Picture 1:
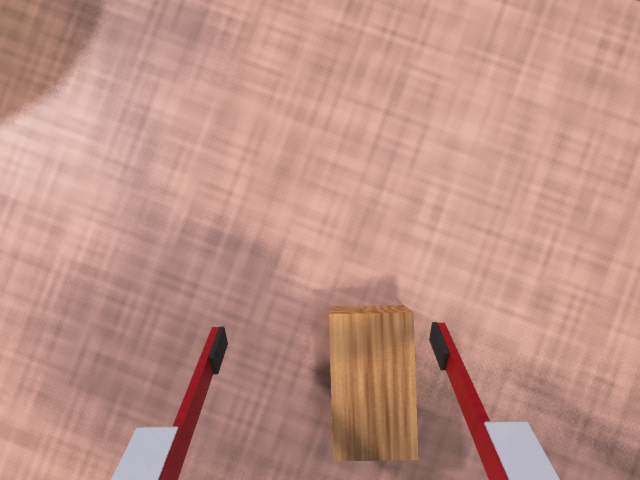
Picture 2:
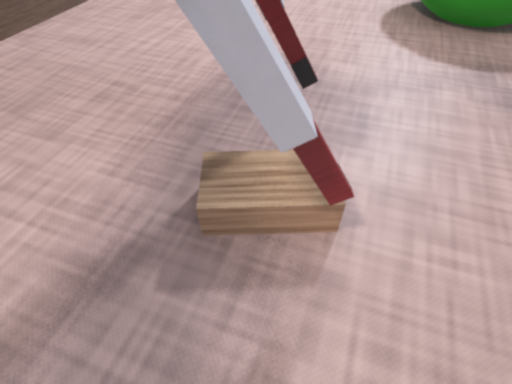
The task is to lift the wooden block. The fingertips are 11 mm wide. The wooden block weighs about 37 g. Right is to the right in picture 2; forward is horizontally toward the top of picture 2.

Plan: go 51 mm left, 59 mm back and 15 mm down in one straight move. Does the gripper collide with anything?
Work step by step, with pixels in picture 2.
Path of the gripper's tip: [322, 129] to [220, 242]
Height above the table: 34 mm to 19 mm
After 63 mm, a finger hits the wooden block at [234, 151].
Answer: Yes.
